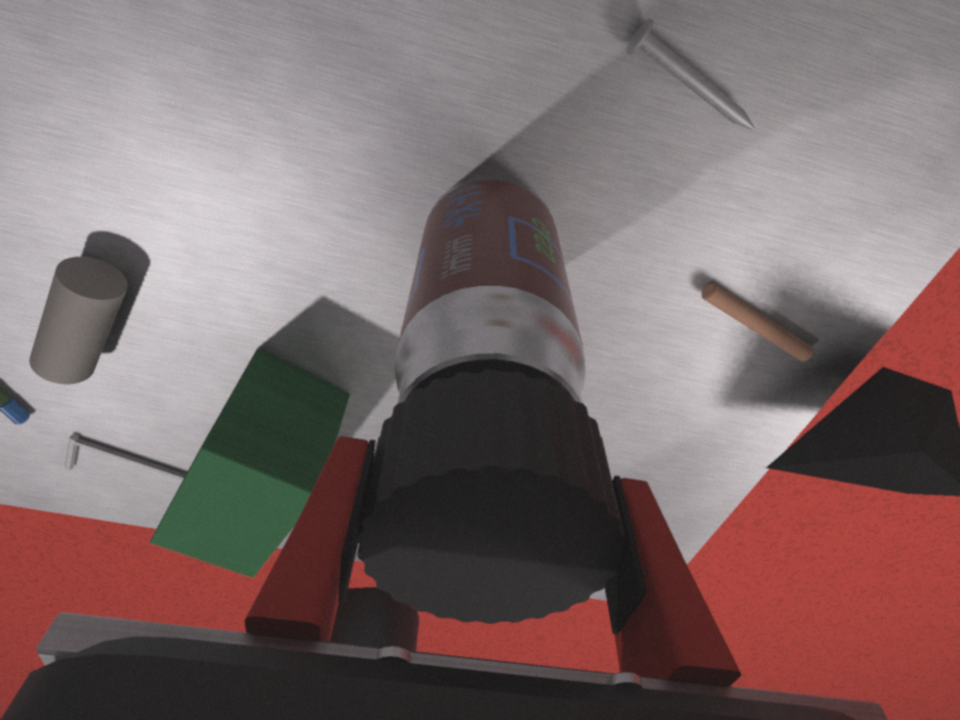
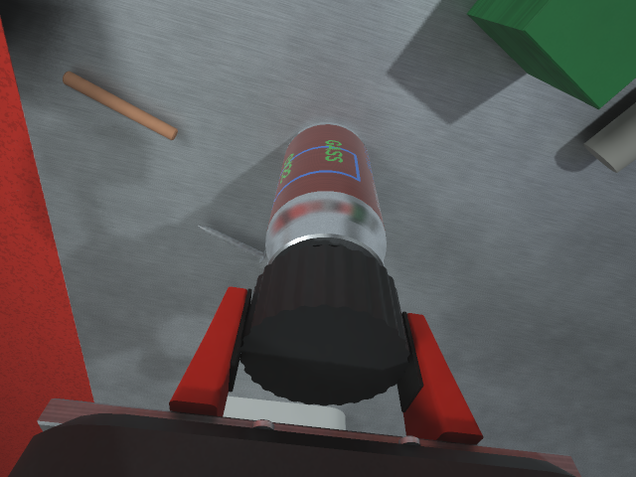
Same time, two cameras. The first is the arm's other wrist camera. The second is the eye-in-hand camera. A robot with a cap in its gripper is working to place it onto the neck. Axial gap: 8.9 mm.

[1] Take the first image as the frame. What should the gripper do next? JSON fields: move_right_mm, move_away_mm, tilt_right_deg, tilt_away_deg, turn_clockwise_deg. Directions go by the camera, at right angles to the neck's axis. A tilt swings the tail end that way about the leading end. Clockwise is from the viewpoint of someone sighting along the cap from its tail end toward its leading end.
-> {"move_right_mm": 0.0, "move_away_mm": 0.2, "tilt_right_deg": 0, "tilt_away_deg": 0, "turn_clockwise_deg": 0}

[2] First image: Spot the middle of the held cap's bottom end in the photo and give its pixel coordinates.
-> (489, 457)

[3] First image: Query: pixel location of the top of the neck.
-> (489, 431)

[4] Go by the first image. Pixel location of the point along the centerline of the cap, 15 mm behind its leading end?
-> (490, 508)

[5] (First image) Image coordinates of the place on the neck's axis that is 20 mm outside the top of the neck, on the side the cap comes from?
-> (489, 494)

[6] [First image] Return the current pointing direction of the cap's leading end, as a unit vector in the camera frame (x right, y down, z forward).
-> [0.01, -0.61, 0.79]

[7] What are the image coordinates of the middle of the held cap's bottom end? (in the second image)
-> (325, 300)

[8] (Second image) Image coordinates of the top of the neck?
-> (325, 283)

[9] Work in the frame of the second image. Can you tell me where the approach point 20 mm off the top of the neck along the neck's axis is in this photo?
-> (325, 323)

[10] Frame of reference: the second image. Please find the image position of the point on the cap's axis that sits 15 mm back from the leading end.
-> (324, 332)

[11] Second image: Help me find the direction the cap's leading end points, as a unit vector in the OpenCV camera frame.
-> [0.03, -0.60, 0.80]

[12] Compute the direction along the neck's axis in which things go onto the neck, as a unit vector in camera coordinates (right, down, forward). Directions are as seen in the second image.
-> [0.02, -0.60, 0.80]

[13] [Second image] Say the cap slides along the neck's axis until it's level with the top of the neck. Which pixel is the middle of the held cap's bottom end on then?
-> (325, 283)

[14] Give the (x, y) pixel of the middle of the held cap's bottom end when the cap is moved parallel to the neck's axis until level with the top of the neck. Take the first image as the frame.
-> (489, 431)
